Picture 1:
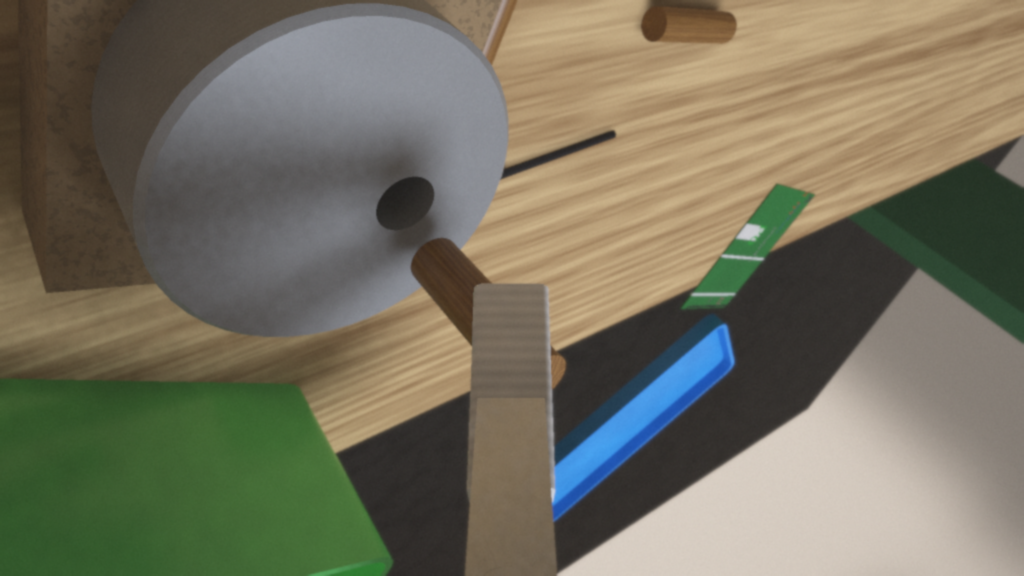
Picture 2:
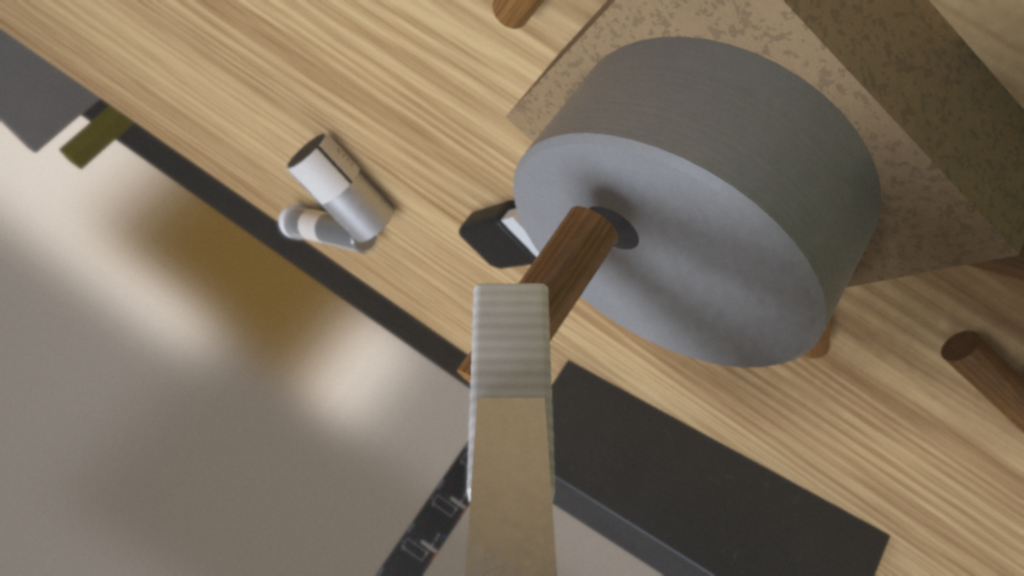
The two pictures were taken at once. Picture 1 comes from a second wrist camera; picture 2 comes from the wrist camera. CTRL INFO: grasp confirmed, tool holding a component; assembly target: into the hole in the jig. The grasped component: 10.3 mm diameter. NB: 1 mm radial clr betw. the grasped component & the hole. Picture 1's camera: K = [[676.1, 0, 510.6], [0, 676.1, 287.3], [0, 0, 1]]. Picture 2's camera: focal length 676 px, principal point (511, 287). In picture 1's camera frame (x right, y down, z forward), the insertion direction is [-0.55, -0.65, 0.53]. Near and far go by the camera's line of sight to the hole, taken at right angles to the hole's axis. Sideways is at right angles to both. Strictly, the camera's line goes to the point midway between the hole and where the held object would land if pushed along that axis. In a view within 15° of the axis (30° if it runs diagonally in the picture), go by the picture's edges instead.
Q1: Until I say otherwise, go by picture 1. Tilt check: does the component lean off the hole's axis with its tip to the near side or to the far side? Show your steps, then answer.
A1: If it were straight, the component would be seen about 52° from end-on
It's seen about 47° from end-on
Its rear end leans 52 - 47 = 5° to the near side, so its tip points to the far side
Answer: Far side
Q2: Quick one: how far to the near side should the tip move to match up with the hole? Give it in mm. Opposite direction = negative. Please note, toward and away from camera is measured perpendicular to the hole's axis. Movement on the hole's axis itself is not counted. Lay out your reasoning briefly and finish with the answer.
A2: Picture 1: tip at (434, 260), hole at (405, 204)
Picture 2: tip at (594, 224), hole at (611, 228)
Let g be the gap along the axis, d the offset away from picture 1's camera, and s the offset to the right in picture 1
s ≈ -2.5 mm
In picture 1 it looks 11.8 mm out along the axis: 0.73 g + 0.68 d + 0.01 s = 11.8
In picture 2 it looks 1.2 mm out along the axis: 0.87 g - 0.43 d + 0.25 s = 1.2
Solving: g = 7.0 mm, d = 9.9 mm
Answer: 9.9
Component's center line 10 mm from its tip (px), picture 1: (460, 289)
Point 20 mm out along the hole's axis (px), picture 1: (460, 271)
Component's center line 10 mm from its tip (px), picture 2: (564, 267)
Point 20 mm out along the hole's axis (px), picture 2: (557, 305)
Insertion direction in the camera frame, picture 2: [0.55, -0.75, 0.36]
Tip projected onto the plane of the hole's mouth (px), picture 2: (613, 197)
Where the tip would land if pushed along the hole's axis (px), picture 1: (417, 238)
